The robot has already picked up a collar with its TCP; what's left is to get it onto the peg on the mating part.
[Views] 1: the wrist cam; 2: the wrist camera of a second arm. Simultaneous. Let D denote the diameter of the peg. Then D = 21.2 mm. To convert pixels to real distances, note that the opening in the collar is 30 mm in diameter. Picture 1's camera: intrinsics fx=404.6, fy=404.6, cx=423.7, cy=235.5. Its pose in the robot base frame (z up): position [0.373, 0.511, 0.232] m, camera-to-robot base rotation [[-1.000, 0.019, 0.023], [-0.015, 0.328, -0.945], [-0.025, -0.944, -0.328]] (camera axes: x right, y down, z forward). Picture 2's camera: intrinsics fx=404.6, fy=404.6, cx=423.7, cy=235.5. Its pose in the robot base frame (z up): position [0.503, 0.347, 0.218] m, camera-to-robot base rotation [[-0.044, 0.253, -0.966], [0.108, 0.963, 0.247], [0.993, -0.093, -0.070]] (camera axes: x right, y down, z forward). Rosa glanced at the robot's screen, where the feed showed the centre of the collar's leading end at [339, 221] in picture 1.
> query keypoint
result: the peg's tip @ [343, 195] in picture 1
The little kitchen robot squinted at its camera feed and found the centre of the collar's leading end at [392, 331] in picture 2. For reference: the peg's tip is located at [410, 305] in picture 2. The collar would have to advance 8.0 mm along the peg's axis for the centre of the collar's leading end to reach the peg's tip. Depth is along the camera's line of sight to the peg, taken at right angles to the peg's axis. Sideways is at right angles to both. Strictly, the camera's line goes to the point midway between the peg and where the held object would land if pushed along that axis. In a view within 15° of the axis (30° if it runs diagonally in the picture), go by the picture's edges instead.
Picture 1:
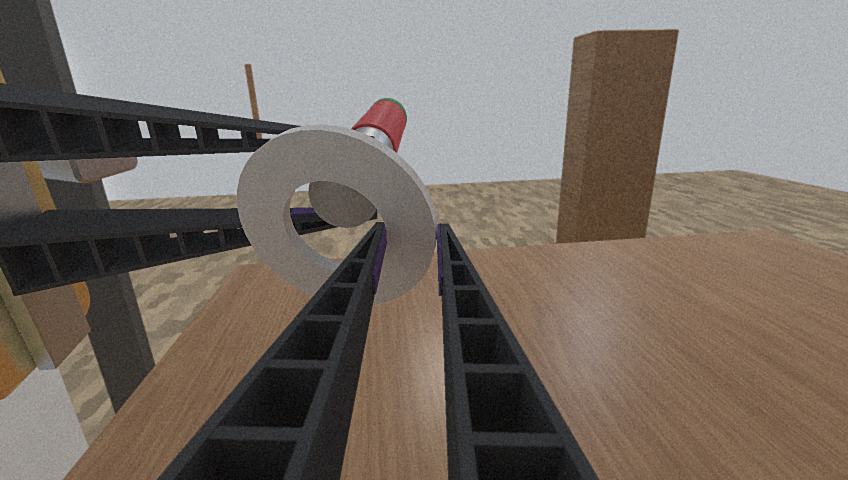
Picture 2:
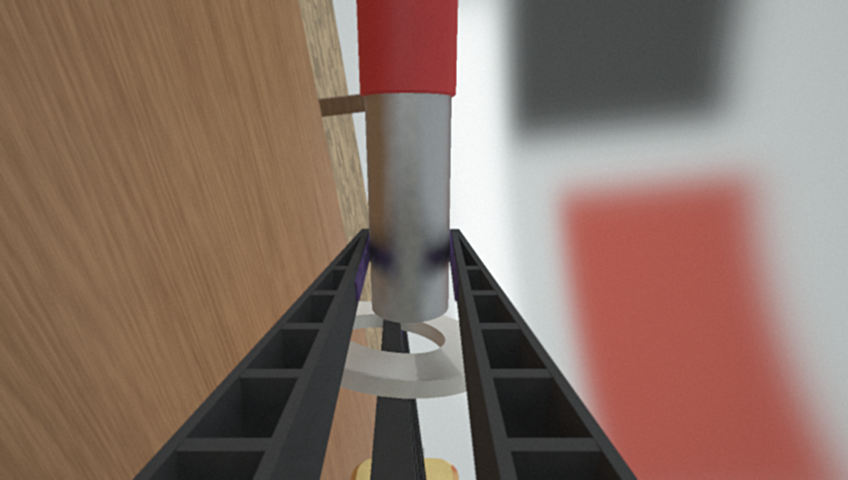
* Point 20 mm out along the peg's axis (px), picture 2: [410, 369]
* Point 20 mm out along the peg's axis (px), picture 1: [328, 222]
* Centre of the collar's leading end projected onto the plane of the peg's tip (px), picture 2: [392, 305]
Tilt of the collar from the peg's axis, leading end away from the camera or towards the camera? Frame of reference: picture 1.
Towards
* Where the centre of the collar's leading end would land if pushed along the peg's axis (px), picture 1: [344, 211]
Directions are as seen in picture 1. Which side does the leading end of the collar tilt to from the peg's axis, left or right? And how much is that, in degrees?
Right, 3°
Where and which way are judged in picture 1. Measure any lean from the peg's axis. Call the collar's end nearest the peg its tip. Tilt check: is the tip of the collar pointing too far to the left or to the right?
right
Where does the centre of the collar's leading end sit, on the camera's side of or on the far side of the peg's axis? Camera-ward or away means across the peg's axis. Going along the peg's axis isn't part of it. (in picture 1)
Far side
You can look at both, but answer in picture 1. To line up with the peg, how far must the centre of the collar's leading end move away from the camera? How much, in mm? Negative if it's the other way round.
-4.4
